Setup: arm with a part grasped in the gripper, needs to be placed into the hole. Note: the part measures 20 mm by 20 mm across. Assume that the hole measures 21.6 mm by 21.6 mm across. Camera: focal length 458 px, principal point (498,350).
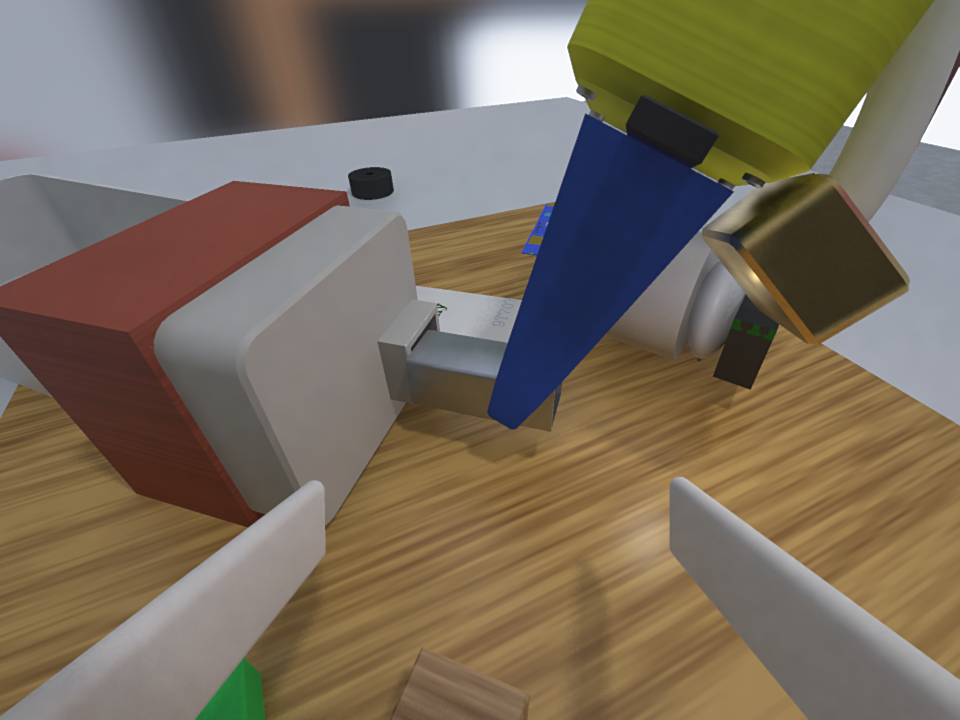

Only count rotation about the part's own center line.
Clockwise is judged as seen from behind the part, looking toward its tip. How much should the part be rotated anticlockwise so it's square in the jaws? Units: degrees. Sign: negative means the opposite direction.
-17
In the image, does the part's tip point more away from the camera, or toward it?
Away
